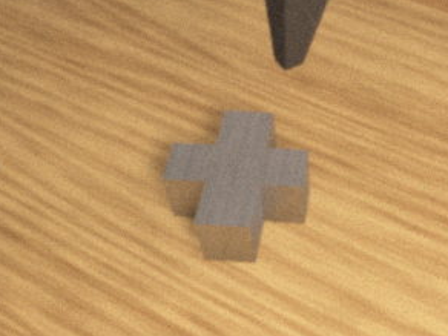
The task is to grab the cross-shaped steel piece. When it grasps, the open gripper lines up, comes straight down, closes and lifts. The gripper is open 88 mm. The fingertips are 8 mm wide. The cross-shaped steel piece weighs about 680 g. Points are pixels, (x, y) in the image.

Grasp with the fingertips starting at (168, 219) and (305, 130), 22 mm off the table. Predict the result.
It's held firmly, and lifts cleanly.
